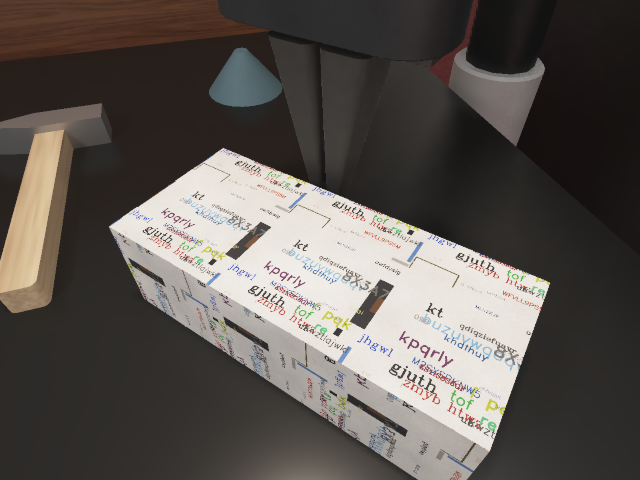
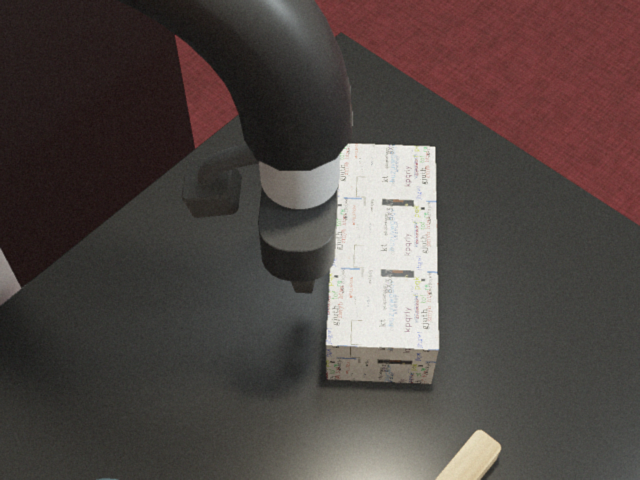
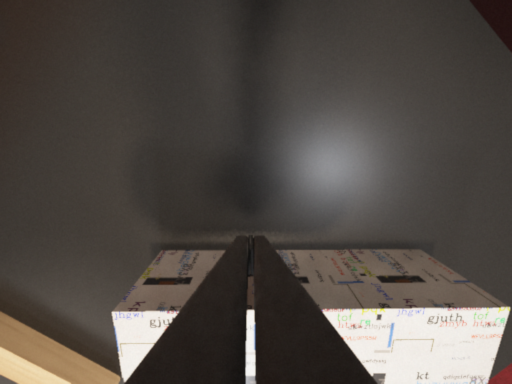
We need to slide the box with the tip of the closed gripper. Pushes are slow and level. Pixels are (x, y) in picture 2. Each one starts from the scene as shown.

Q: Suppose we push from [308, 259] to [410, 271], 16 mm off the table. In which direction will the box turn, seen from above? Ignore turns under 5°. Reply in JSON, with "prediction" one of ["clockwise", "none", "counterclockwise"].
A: {"prediction": "none"}

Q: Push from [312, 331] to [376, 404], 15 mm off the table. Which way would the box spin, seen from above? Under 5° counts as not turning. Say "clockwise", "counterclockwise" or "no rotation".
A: counterclockwise

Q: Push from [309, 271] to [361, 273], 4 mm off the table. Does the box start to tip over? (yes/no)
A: no

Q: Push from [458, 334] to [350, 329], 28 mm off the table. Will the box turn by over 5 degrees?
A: Yes.

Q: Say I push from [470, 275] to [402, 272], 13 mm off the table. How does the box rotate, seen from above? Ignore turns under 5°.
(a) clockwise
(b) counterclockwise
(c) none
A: c

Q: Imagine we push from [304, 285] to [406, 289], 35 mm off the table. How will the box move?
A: It slides, and turns counterclockwise by about 35° (seen from above).

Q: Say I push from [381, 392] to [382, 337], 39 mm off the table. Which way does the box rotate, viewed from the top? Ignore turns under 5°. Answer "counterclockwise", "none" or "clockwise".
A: none

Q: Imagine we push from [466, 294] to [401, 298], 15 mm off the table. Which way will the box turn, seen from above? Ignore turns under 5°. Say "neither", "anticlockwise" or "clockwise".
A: clockwise

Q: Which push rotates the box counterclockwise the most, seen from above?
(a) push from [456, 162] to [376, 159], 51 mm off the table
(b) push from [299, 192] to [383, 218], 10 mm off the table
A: (a)

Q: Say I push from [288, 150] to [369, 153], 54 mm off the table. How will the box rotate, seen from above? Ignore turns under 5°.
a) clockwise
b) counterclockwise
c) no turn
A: a

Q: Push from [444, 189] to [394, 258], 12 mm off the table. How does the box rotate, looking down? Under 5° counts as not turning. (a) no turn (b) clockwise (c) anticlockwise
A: c

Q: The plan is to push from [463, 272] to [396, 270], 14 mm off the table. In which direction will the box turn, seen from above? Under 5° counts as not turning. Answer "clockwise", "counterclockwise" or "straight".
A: straight

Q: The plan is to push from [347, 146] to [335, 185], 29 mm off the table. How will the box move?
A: It slides, and turns counterclockwise by about 10° (seen from above).

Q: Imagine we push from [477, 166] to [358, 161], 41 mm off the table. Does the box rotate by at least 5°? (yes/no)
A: yes
